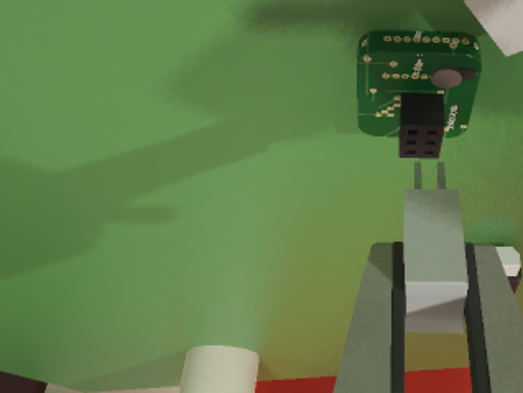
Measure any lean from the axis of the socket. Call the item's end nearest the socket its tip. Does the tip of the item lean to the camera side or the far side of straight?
It leans to the far side, by 15°.
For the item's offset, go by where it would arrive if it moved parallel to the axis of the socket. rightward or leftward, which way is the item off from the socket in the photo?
rightward
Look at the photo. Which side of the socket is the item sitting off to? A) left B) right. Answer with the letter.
B
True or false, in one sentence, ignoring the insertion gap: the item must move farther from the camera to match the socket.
True, it must move farther from the camera.
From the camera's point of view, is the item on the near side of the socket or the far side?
The near side.
